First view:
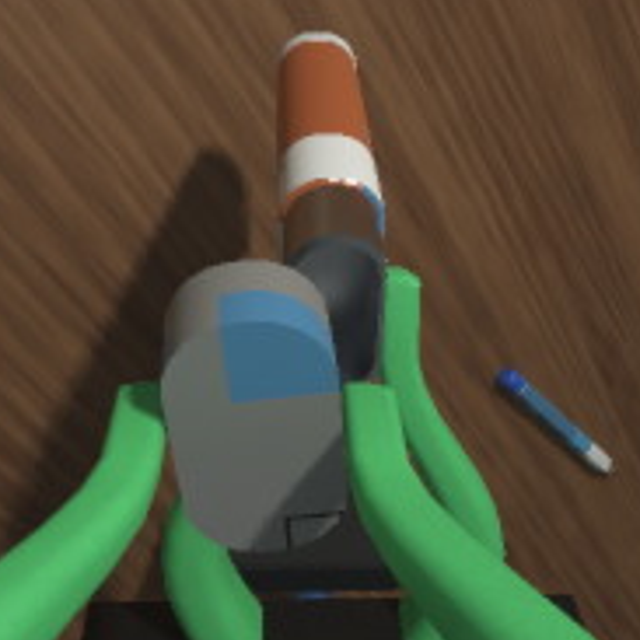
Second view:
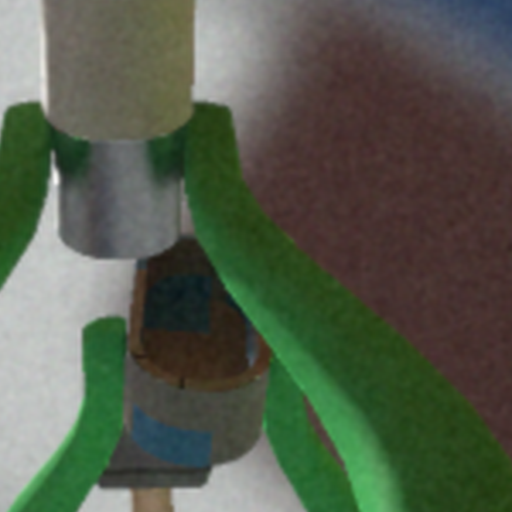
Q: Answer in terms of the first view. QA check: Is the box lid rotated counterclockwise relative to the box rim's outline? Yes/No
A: Yes

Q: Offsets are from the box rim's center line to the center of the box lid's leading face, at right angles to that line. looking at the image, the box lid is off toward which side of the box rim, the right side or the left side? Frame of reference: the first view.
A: the left side

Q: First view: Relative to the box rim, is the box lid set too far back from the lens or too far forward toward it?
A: Too far forward toward the lens, 10.3 mm.

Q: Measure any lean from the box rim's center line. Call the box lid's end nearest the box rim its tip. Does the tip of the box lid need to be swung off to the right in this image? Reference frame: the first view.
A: Yes.

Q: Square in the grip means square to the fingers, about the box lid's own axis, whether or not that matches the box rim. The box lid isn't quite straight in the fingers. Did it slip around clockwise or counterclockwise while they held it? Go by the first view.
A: It slipped around counterclockwise, 6 degrees.

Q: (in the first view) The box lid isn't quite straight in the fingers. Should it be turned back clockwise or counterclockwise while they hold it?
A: It should be turned back clockwise, 6 degrees.

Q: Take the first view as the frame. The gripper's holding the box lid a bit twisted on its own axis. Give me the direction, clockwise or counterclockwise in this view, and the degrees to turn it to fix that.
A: Clockwise, 6°
